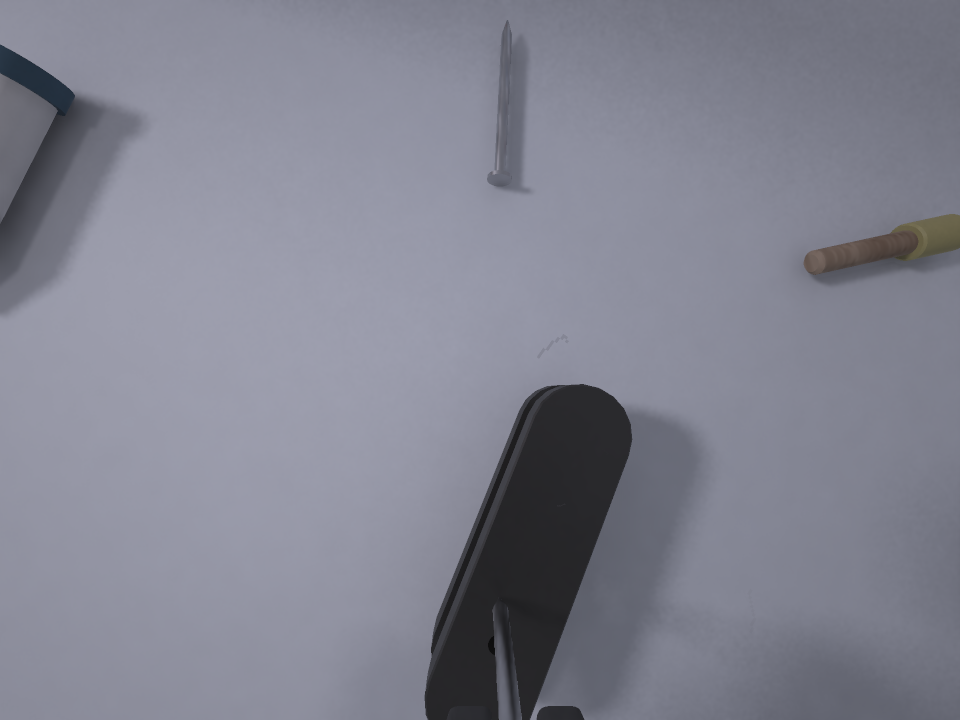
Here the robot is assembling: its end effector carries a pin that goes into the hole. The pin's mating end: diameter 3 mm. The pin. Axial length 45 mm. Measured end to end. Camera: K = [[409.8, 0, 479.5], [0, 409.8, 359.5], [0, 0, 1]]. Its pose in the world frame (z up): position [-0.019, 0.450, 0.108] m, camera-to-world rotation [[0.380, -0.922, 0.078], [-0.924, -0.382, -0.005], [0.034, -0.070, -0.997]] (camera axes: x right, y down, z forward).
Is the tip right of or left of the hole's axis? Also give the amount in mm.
1.6 mm right
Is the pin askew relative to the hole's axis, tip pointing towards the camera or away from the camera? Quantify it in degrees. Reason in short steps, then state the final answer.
If it were straight, the pin would be seen about 27° from end-on
It's seen about 27° from end-on
Its back end leans 27 - 27 = 0°
Final answer: 0°
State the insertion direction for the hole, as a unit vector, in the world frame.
[0.00, 0.00, -1.00]
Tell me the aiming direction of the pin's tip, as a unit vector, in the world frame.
[0.02, -0.03, -1.00]
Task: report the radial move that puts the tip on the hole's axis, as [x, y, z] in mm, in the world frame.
[-8.5, -3.2, 0.0]
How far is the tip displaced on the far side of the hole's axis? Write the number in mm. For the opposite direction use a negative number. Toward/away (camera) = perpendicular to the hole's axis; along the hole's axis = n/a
-9.0
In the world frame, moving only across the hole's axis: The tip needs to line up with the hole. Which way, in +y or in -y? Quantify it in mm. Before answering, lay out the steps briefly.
Move right ≈ -1.6 mm, along [0.51, -0.86, 0.00]
Move away from the camera ≈ 9.0 mm, along [-0.86, -0.51, 0.00]
y: -1.6 × -0.86 + 9.0 × -0.51 = -3.2 mm
Final answer: 3.2 mm -y
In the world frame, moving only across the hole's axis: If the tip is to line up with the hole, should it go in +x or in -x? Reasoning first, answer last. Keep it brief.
Move right ≈ -1.6 mm, along [0.51, -0.86, 0.00]
Move away from the camera ≈ 9.0 mm, along [-0.86, -0.51, 0.00]
x: -1.6 × 0.51 + 9.0 × -0.86 = -8.6 mm
Final answer: -x
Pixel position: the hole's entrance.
(498, 645)
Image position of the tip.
(499, 598)
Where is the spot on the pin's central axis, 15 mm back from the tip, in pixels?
(503, 645)
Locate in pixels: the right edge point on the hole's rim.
(508, 643)
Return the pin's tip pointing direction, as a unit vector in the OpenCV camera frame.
[0.00, 0.07, 1.00]
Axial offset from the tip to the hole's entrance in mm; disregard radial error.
0.2 mm
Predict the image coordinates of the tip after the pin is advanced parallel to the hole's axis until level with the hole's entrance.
(499, 598)
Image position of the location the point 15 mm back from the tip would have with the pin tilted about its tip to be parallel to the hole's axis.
(506, 644)
